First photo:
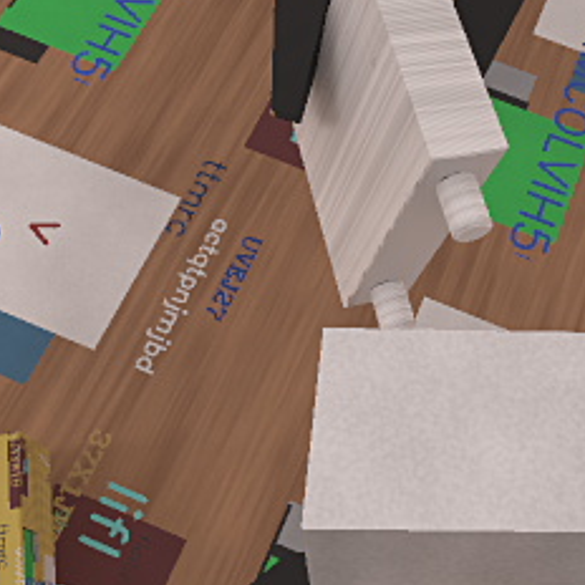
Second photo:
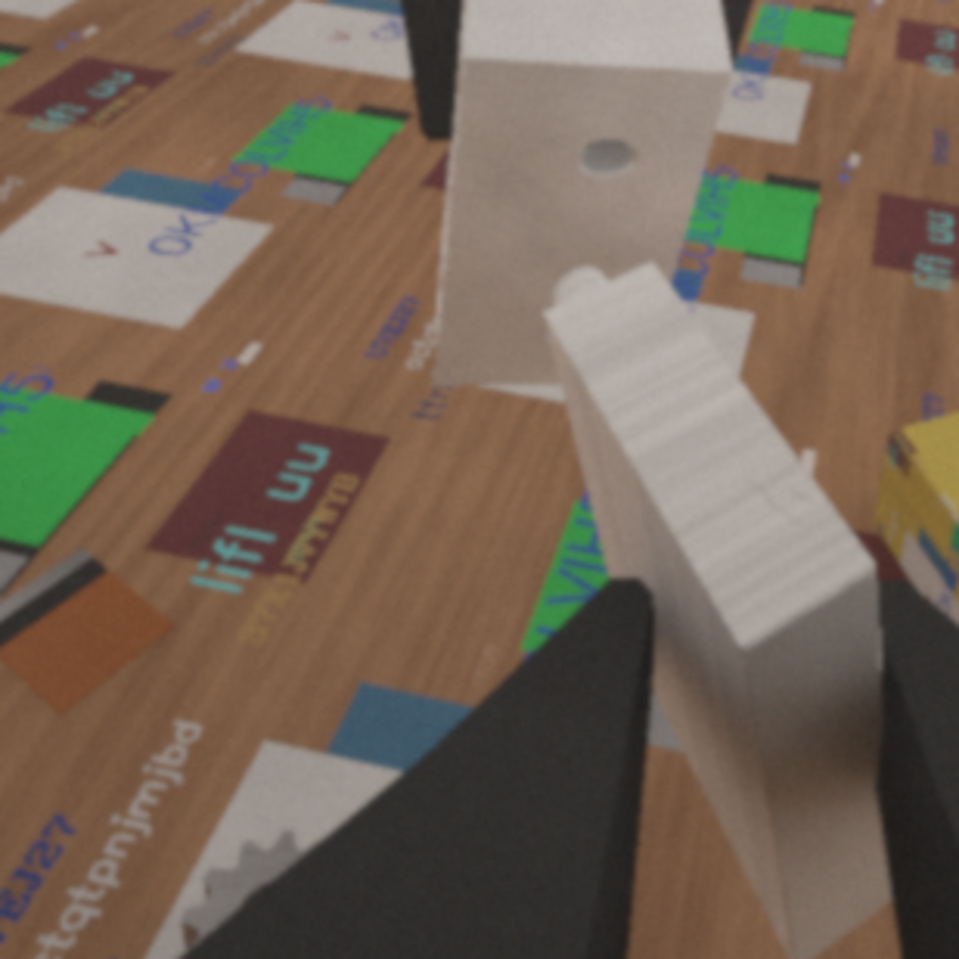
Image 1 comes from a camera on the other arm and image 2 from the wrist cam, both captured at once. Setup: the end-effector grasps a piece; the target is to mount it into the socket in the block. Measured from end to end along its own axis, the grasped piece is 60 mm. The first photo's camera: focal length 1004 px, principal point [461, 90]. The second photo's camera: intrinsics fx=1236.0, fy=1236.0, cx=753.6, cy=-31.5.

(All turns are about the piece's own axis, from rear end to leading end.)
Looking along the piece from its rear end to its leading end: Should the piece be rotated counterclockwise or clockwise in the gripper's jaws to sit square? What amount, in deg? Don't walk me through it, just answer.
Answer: clockwise, 8 deg
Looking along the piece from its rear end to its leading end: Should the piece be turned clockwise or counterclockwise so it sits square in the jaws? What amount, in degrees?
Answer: clockwise, 8 deg
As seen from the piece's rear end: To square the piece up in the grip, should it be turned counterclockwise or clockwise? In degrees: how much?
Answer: clockwise, 8 deg
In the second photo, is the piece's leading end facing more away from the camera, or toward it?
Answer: away
